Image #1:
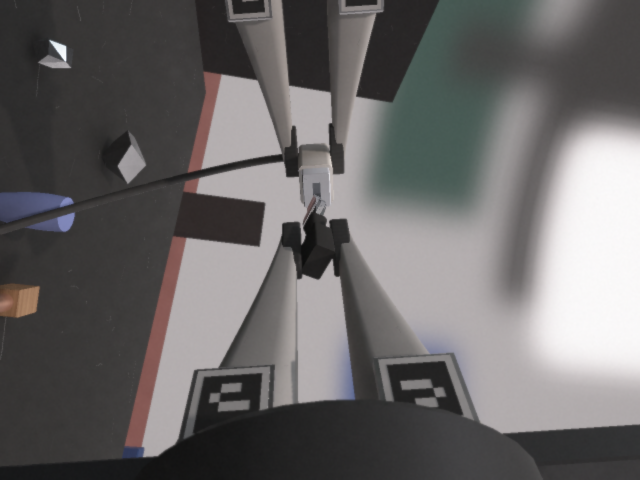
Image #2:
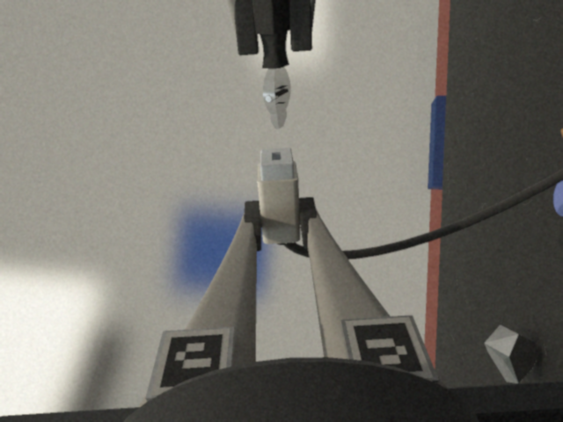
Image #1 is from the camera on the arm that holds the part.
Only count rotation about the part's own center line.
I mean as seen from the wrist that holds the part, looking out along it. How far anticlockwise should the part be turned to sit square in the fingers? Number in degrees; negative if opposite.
29

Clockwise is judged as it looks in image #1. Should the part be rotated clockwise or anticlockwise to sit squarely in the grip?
Anticlockwise

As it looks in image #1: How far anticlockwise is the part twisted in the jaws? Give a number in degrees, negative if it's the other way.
-29

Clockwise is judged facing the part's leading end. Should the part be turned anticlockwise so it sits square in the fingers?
No
